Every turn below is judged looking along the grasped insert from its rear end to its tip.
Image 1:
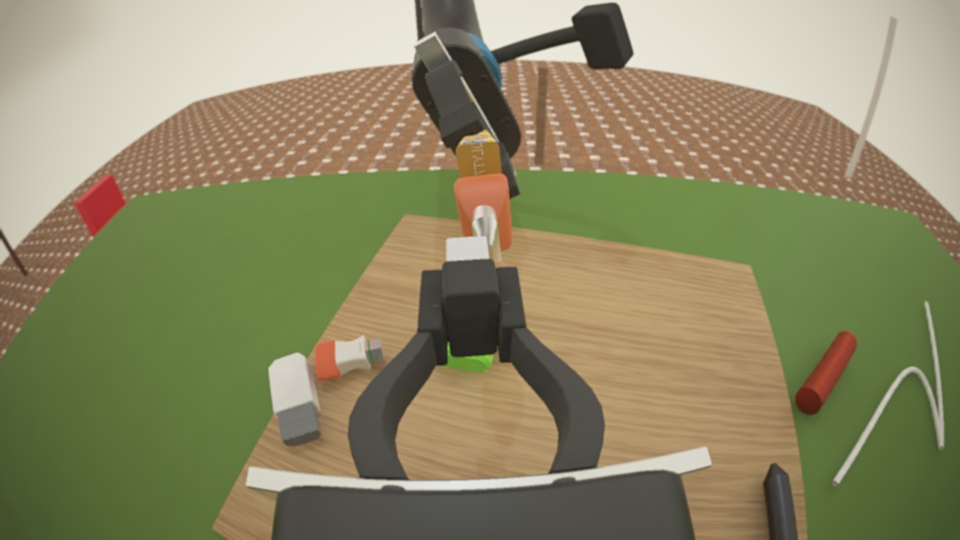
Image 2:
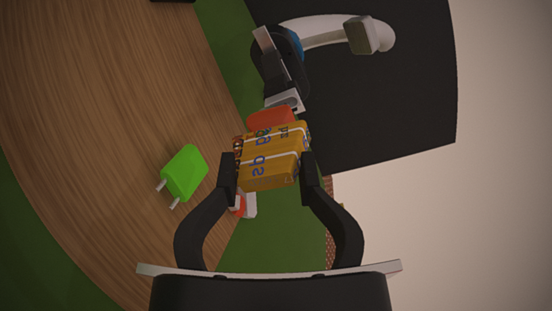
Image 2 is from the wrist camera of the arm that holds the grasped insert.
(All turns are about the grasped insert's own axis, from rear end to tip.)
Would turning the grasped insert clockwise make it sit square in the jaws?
Yes
